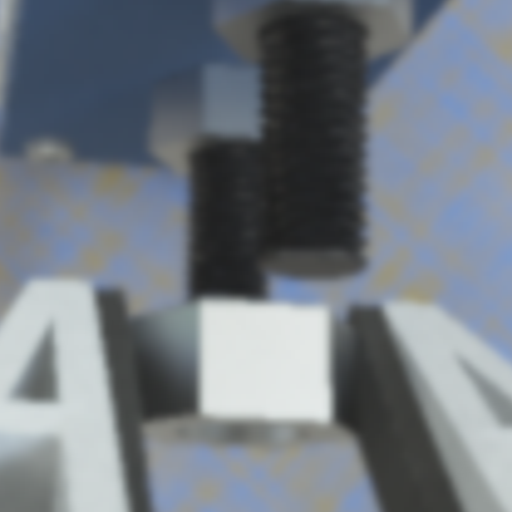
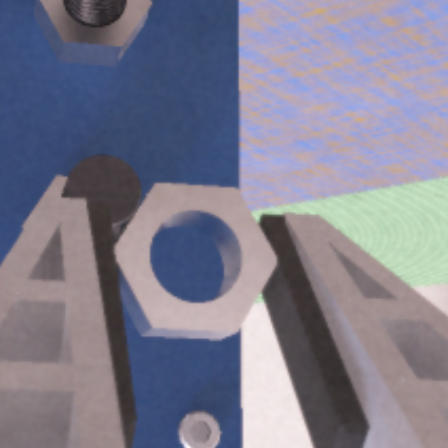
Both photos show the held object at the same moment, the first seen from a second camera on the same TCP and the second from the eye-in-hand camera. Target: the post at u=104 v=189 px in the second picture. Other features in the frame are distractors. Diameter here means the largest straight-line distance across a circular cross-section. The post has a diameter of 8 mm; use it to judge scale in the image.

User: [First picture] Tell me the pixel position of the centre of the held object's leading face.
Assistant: [242, 323]
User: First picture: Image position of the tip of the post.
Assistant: [312, 269]
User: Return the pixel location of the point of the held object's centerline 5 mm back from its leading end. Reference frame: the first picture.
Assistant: [241, 403]
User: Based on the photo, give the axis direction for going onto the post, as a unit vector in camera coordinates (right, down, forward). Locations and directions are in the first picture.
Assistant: [0.03, -0.96, 0.26]
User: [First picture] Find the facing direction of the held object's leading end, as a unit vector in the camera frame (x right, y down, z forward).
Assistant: [0.03, -0.96, 0.29]
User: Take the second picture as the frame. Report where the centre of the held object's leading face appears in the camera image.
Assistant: [181, 269]
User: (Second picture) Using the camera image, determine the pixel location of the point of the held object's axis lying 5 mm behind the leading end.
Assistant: [191, 259]
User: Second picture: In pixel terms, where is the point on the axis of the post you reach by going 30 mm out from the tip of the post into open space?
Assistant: [156, 78]
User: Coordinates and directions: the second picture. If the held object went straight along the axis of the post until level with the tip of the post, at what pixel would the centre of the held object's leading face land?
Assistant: [169, 280]
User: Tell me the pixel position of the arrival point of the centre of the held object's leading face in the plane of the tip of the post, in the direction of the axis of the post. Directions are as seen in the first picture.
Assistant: [243, 231]
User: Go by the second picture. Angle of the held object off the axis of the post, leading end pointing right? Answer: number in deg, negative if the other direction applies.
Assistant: 0
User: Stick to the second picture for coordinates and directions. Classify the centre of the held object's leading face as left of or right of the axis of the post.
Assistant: Right
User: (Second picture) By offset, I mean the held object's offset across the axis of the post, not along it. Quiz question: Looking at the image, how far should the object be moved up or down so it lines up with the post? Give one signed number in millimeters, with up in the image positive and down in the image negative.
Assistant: +9 mm
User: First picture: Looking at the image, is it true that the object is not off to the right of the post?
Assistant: Yes
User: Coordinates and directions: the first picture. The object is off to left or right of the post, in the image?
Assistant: Left
